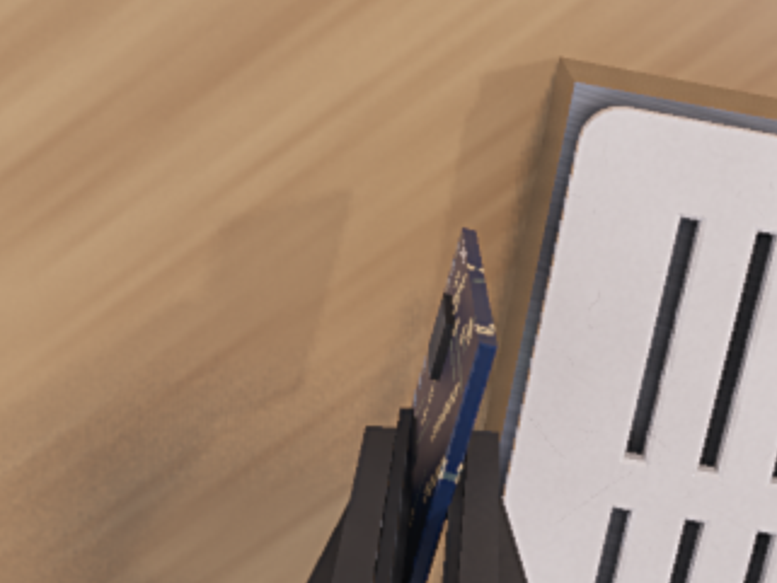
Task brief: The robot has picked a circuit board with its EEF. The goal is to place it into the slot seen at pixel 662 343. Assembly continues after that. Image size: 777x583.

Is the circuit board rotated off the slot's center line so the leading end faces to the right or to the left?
Left

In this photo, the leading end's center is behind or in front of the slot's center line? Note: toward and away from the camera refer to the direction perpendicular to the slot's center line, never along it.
In front

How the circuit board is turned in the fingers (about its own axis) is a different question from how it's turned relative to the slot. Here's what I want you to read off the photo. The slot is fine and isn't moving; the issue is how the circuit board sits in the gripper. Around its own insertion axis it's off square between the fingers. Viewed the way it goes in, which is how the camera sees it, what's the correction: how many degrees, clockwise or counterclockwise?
13 degrees counterclockwise

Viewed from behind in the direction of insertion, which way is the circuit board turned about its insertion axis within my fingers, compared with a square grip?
Clockwise

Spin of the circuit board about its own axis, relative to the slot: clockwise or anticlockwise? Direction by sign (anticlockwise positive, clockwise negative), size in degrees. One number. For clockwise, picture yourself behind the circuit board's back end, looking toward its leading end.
-5
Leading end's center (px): [433, 352]
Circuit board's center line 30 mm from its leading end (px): [437, 462]
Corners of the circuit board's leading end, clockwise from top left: [462, 226], [476, 230], [406, 472], [392, 469]
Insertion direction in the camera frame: [-0.02, -0.25, 0.97]
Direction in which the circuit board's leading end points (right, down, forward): [-0.06, -0.24, 0.97]
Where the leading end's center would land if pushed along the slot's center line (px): [434, 333]
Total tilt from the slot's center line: 2°
